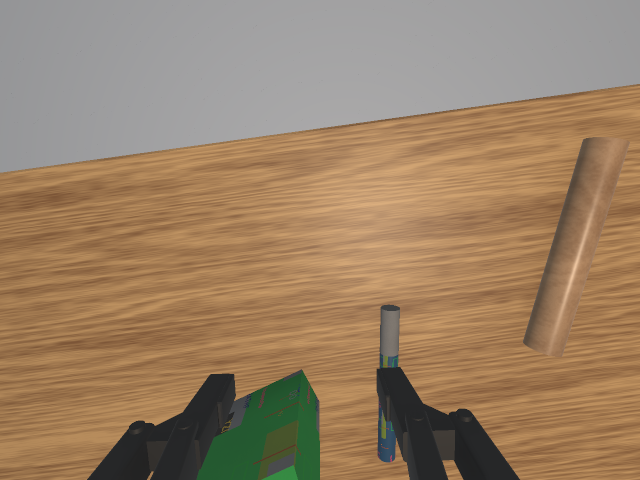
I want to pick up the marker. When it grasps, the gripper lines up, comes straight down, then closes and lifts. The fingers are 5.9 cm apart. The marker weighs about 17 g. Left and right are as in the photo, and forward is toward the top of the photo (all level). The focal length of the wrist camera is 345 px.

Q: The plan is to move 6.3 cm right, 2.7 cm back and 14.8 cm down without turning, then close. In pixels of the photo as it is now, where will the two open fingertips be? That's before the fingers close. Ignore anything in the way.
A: (350, 316) and (419, 313)

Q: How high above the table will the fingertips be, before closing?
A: 0.7 cm

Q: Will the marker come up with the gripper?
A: Yes.
